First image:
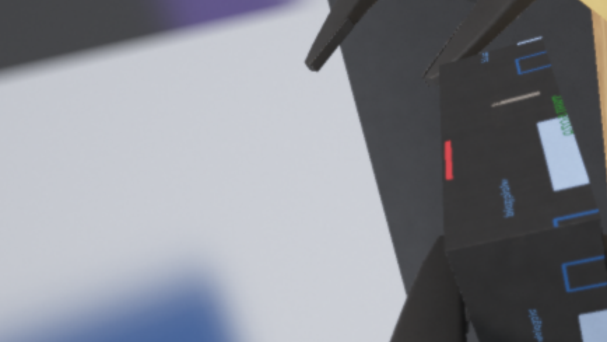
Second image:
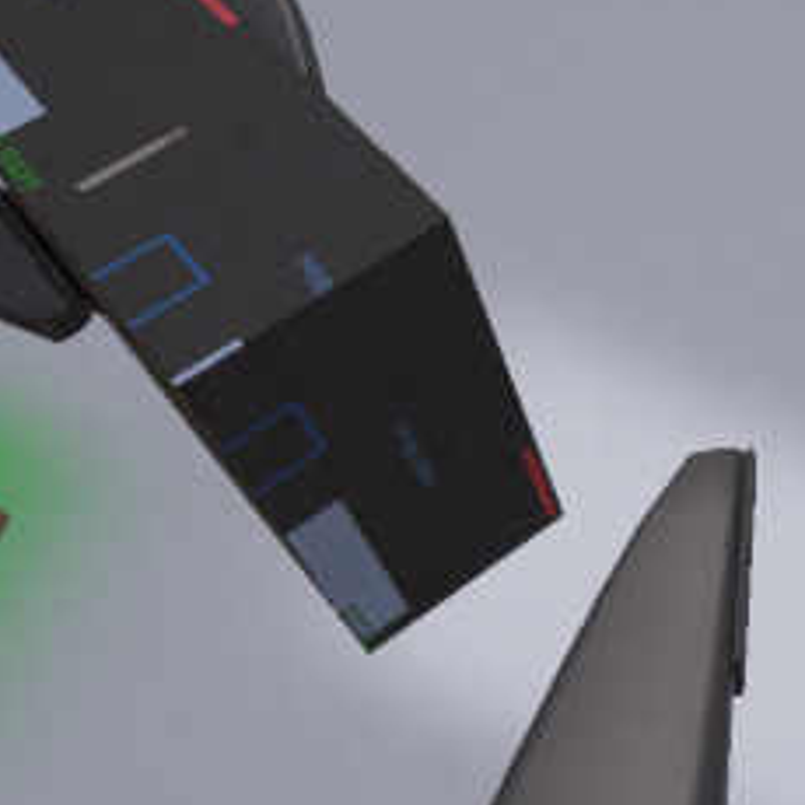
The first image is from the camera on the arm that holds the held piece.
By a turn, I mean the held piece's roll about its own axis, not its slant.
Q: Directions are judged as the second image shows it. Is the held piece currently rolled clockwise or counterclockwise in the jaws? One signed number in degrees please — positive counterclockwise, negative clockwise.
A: -16.4

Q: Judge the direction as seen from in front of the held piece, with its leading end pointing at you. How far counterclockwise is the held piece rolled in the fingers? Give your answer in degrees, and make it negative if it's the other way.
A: -16.4
